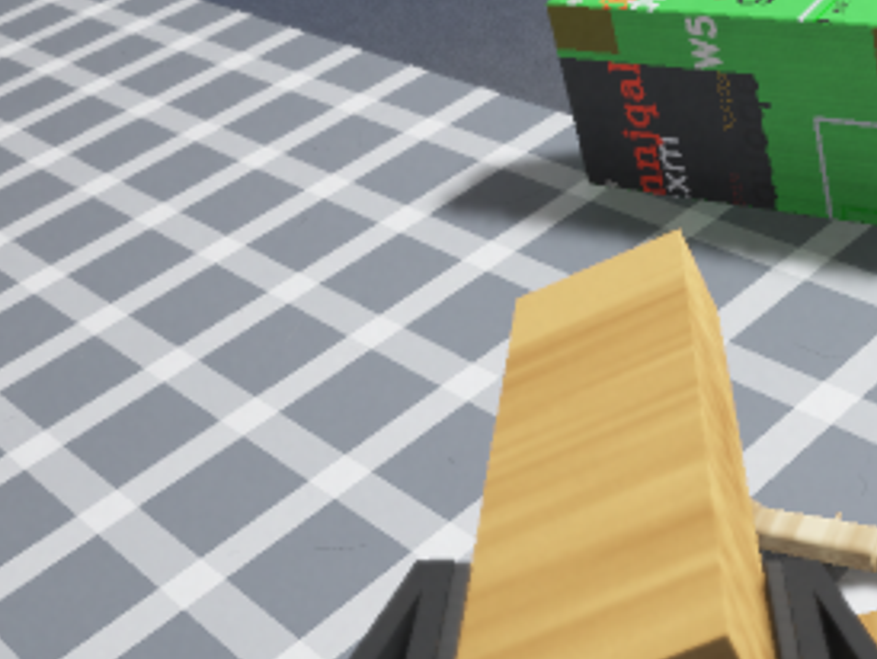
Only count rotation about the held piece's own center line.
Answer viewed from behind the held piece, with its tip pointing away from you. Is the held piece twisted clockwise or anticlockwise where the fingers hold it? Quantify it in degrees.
24.4° anticlockwise
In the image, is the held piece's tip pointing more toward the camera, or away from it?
away
